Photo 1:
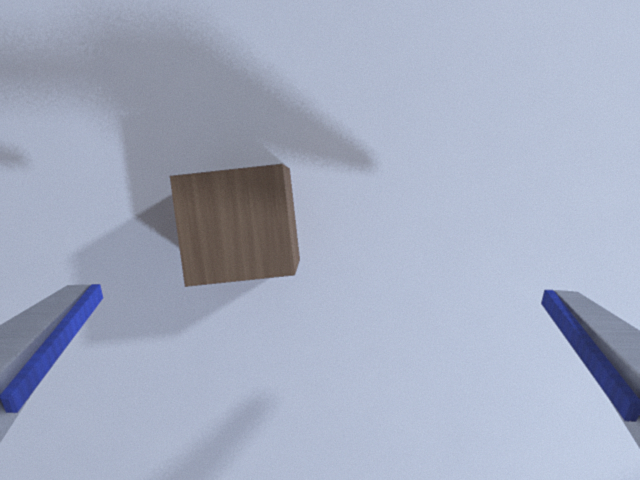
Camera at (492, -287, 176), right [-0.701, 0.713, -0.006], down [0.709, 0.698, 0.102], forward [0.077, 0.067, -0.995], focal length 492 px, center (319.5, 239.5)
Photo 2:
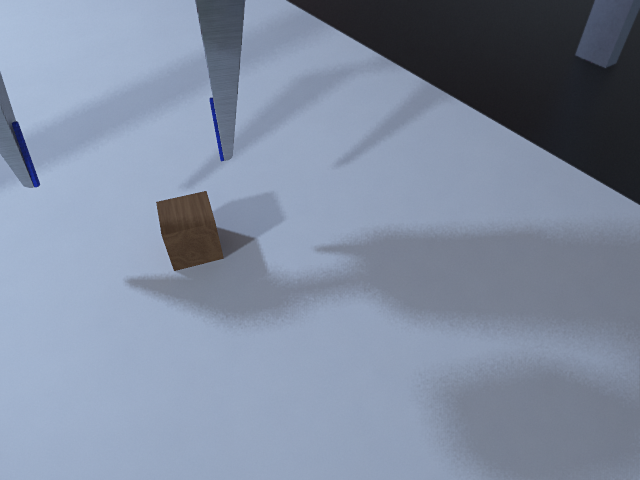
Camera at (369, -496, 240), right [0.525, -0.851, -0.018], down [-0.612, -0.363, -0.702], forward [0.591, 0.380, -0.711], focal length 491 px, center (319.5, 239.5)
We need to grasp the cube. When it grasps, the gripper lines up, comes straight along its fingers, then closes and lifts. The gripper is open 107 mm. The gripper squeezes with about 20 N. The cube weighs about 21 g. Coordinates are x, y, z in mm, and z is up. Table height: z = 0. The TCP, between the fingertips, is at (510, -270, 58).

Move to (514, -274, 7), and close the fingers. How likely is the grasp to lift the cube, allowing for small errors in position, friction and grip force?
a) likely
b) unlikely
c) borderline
b

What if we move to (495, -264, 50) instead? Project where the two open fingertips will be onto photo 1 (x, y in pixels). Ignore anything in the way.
(174, 259) and (589, 264)
